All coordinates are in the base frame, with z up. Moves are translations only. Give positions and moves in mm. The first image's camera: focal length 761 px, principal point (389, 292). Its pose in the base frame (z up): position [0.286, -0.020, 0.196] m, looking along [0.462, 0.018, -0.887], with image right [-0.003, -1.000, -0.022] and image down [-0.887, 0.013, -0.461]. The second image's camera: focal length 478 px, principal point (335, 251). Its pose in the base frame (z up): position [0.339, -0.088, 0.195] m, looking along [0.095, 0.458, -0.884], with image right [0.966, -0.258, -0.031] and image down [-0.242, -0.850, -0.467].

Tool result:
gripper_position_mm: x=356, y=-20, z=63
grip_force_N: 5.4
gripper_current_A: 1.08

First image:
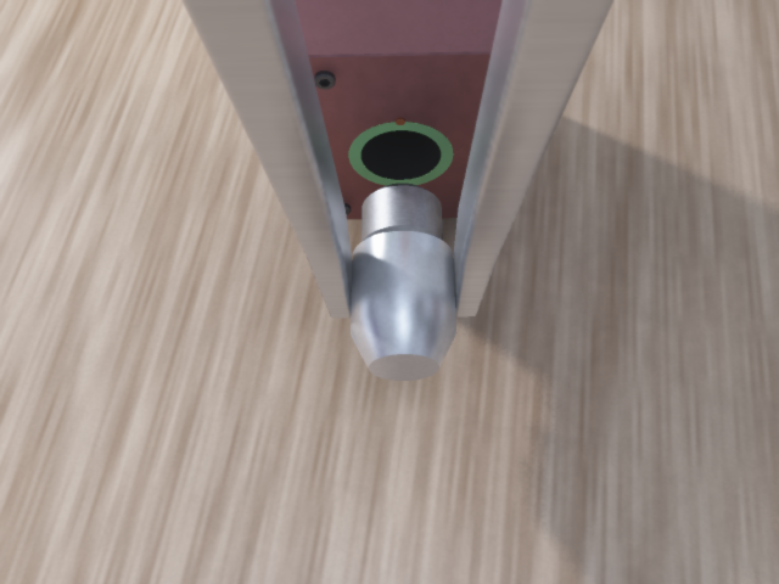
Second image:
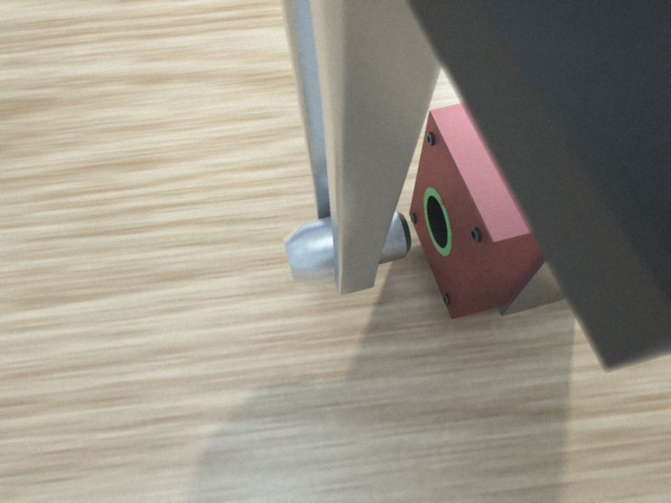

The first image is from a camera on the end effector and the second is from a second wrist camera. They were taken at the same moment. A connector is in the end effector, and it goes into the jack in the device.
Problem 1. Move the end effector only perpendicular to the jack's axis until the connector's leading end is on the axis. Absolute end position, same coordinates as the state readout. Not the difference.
x=356, y=-20, z=64

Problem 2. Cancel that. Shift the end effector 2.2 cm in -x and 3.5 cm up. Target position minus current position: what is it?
x=-22, y=0, z=35
